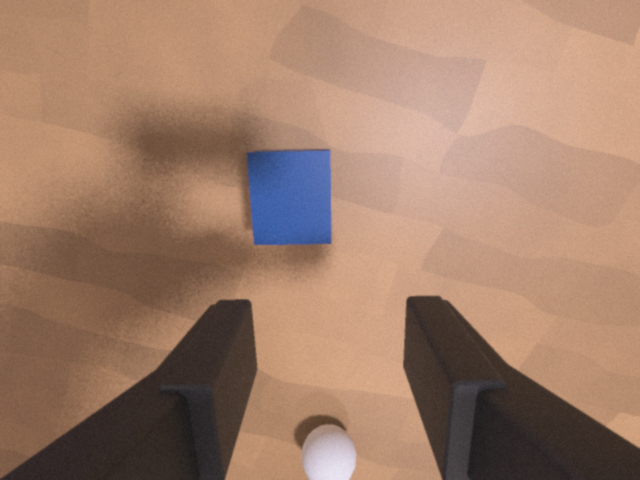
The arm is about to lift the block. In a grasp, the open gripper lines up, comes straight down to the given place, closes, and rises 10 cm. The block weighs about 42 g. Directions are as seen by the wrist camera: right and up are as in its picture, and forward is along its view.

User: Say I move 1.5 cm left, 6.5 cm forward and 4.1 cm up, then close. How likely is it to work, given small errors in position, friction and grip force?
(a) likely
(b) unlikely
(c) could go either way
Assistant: a
